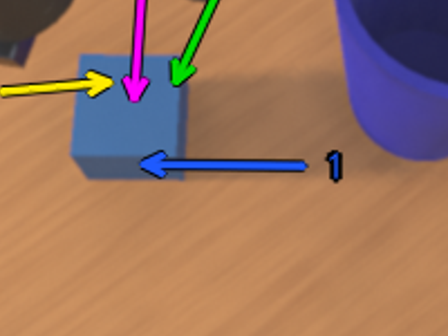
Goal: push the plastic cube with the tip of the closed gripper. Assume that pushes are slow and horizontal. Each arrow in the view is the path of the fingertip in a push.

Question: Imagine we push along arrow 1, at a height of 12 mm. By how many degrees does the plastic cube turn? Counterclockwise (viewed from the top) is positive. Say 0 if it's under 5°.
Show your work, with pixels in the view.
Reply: The push goes from [302, 166] to [144, 164].
In the view, it goes mostly left.
The center of mass is at [133, 118]. Projected to the push's height, it's at [134, 122].
The push's line passes below the center of mass.
Pushing left, below the center of mass, turns it clockwise.
Answer: -33
